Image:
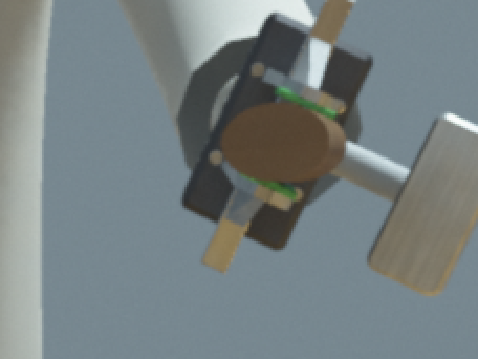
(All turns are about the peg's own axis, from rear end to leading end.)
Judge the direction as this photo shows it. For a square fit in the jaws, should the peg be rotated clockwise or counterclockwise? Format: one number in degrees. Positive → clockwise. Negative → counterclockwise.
30
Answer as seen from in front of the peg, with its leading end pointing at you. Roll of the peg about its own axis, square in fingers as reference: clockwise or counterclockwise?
counterclockwise
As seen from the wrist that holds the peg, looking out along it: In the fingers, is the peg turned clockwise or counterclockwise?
clockwise
